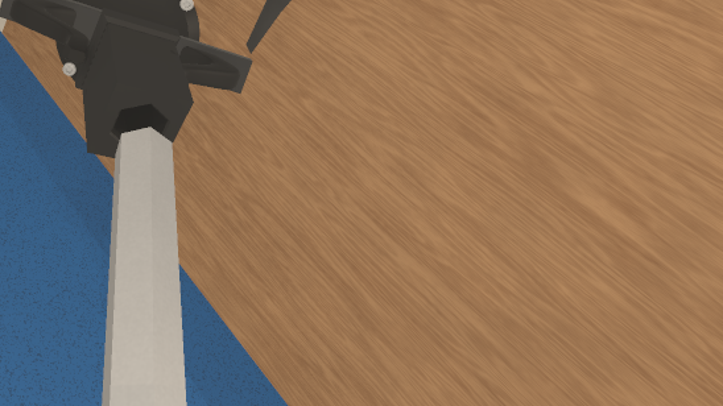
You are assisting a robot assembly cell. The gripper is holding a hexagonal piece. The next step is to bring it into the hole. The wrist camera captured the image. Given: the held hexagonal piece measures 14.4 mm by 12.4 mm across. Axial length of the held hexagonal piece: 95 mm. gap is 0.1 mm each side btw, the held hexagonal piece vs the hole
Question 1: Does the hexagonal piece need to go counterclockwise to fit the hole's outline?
No

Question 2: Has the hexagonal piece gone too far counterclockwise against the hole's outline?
Yes

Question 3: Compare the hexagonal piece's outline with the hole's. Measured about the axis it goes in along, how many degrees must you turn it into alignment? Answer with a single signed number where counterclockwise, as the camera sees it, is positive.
-8 degrees

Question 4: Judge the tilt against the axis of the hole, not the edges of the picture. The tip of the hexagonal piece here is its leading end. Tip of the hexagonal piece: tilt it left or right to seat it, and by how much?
Left by 7°

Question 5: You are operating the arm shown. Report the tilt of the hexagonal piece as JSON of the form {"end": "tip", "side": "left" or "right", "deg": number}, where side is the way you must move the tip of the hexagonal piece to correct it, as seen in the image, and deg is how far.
{"end": "tip", "side": "left", "deg": 7}
